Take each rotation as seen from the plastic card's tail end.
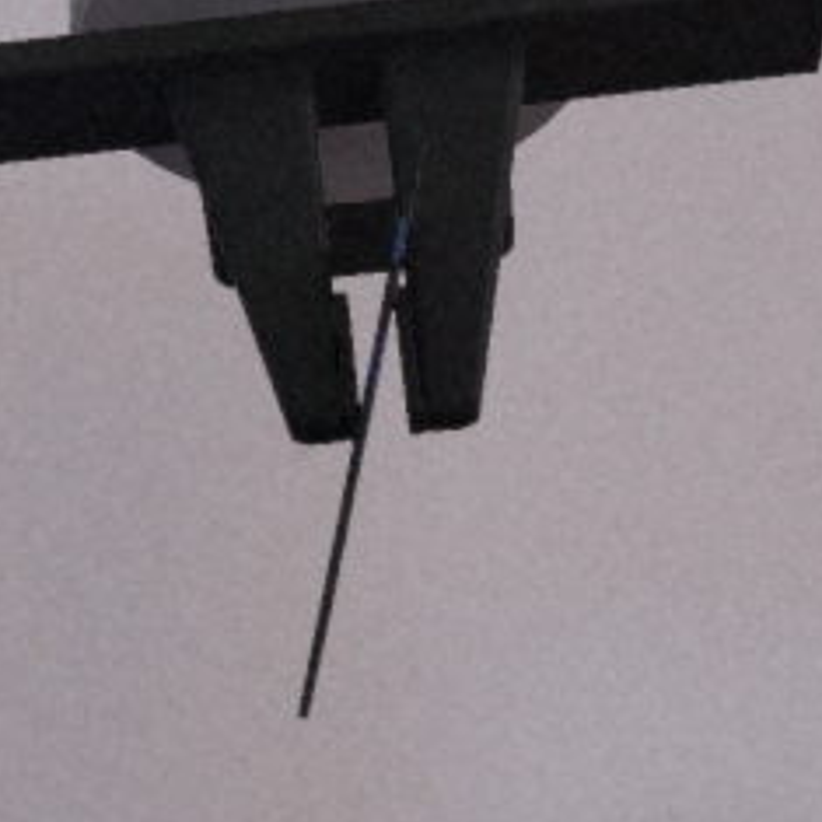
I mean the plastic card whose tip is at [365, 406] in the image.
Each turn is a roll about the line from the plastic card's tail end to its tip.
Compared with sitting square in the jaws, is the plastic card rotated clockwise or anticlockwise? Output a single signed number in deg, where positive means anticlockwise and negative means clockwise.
18
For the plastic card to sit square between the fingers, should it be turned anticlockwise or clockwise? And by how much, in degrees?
18° clockwise
